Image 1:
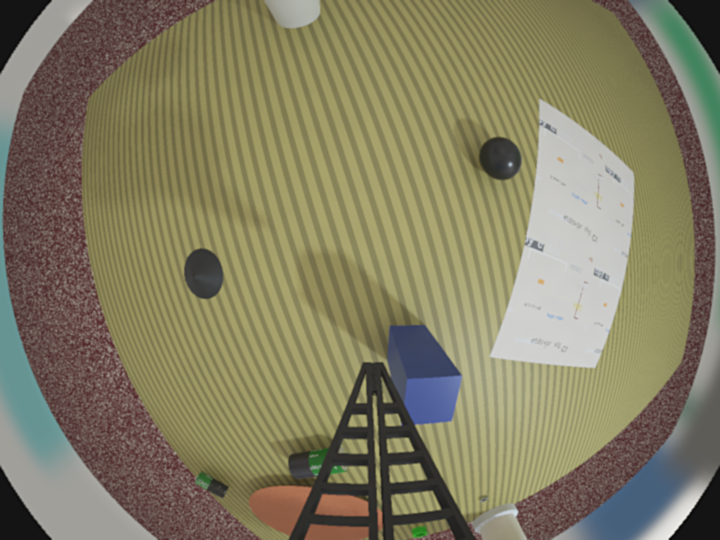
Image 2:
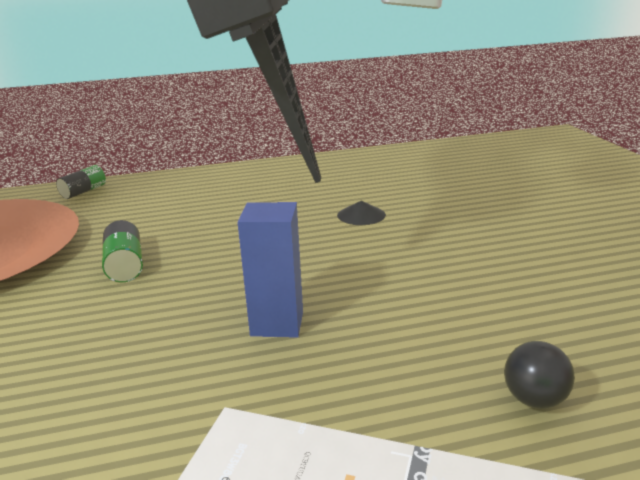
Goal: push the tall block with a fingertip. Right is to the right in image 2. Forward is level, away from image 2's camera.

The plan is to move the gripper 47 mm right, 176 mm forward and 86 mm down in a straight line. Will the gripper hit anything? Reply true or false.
false
